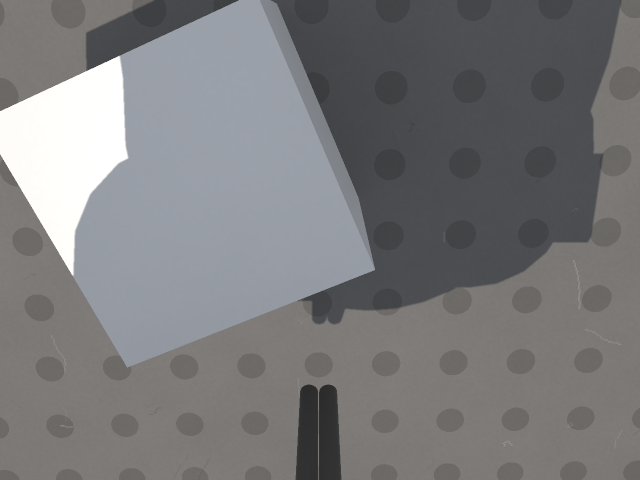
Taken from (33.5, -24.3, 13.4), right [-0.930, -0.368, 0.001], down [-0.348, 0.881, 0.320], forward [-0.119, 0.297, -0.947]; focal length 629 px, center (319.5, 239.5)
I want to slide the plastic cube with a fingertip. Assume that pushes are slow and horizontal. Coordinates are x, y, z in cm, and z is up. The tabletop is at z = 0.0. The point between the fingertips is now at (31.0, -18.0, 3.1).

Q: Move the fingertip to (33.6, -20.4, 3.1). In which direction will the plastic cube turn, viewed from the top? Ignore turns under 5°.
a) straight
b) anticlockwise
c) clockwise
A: a
